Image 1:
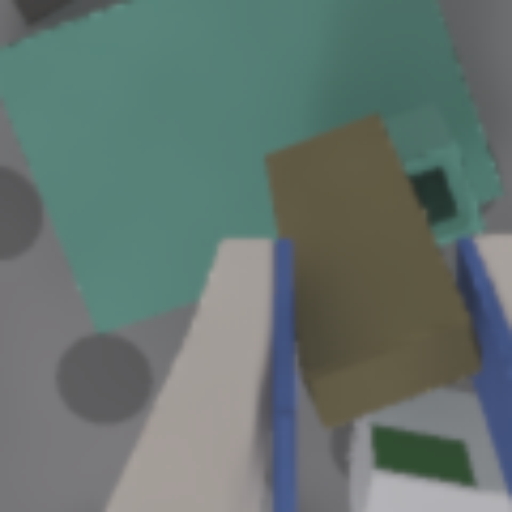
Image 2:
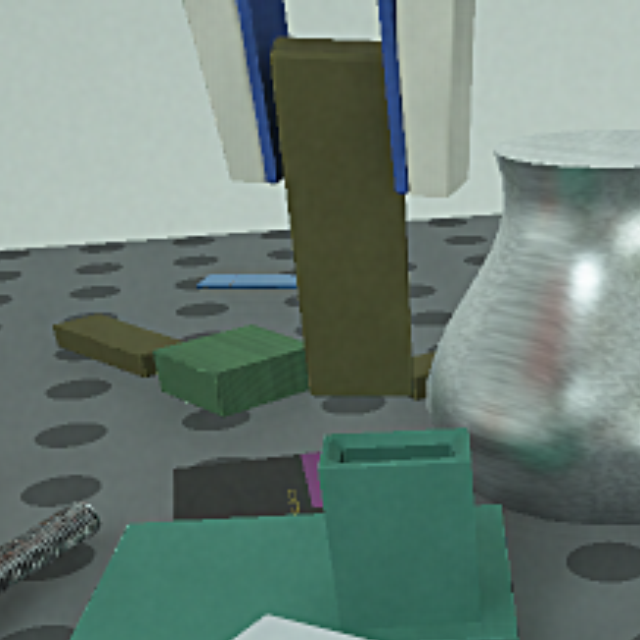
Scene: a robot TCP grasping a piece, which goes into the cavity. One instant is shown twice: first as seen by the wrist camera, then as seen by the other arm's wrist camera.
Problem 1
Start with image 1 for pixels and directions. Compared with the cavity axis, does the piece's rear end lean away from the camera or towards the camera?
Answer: away
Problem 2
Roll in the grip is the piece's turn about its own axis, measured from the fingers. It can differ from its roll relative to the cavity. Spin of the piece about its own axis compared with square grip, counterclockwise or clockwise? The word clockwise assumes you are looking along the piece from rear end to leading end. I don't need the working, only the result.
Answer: counterclockwise
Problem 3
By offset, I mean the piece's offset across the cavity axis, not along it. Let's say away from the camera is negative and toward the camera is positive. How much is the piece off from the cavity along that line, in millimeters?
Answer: +12.2 mm
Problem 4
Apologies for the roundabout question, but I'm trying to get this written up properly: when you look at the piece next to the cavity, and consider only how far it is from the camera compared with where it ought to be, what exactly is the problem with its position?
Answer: It's too close to the camera
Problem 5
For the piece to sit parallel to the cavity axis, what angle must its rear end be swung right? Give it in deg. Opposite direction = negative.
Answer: -5.4
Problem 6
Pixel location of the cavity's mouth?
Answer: (393, 214)
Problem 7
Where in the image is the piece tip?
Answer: (328, 153)
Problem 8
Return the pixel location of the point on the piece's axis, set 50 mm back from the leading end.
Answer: (390, 353)
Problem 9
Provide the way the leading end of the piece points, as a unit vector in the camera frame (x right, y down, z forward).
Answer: [-0.10, -0.32, 0.94]
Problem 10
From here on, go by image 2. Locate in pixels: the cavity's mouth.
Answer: (395, 446)
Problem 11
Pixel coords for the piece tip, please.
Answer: (362, 387)
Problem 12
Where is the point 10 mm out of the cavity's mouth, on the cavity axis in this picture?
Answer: (389, 388)
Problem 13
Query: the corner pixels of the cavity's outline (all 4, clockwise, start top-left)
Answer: (340, 439), (451, 434), (452, 453), (337, 458)
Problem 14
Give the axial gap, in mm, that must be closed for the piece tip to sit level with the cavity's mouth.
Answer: 5.8 mm
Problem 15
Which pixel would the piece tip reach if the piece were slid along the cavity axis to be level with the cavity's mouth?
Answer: (366, 418)
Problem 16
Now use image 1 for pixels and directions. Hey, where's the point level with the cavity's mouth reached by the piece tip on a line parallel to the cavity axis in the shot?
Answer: (328, 144)
